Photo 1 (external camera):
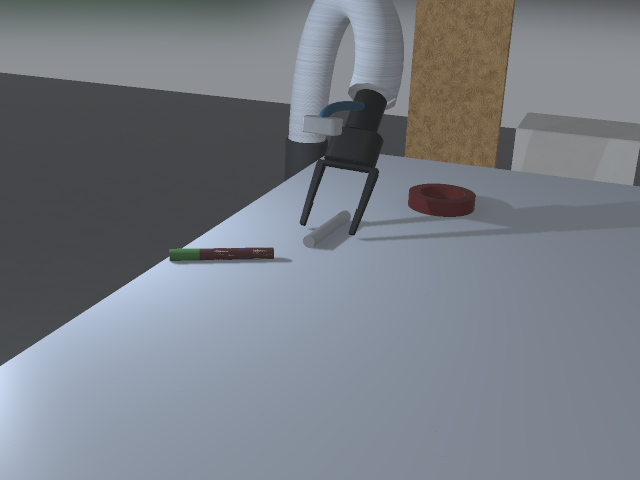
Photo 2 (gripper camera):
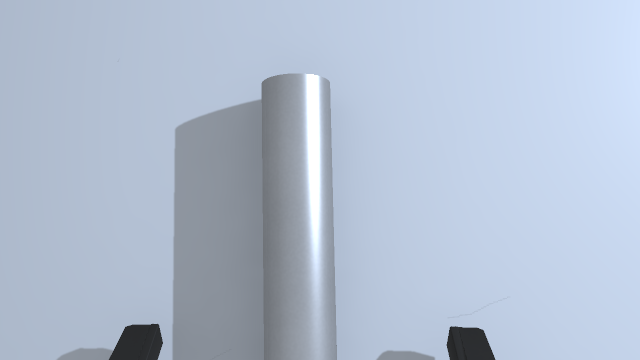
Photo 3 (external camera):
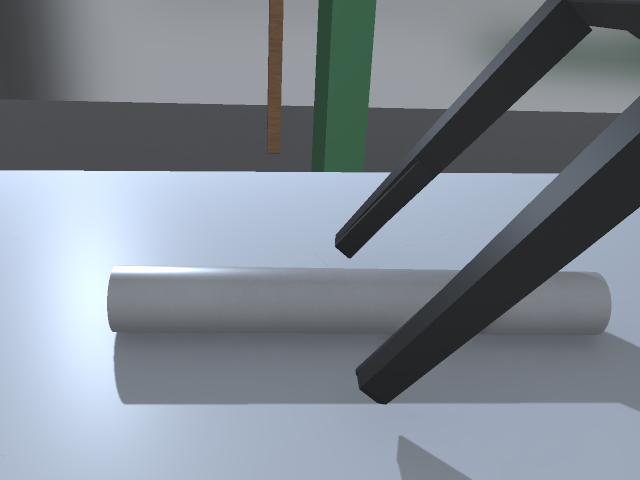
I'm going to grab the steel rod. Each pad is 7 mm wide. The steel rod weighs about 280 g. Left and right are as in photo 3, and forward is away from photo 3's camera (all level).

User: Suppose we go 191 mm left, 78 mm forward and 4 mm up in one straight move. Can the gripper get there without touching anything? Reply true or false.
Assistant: false
